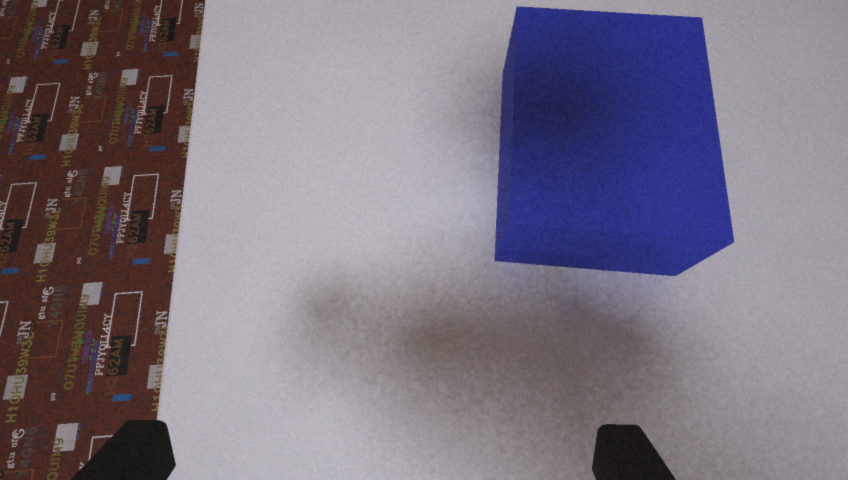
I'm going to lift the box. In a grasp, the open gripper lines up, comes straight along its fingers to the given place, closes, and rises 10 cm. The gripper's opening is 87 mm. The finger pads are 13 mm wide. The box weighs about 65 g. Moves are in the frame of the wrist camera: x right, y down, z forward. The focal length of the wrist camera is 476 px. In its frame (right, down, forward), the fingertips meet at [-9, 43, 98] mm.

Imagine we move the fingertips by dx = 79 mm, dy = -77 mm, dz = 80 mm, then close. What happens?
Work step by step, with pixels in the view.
Open fingertips: [495, 148] and [730, 148]
Their height above the table: 28 mm
Way in: clear.
The fingers overlap it by 20 mm from their tips.
Width at the pads: 72 mm
Once gripped, the pads press on it head-on.
Weight: about 65 g
Center of mass: [596, 141]
The pads can hold that.
Answer: It's held firmly, and lifts cleanly.

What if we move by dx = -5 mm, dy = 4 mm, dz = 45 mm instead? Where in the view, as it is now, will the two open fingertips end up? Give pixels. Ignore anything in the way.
[233, 395] and [521, 397]

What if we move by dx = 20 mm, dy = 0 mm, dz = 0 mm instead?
[268, 445] and [692, 449]
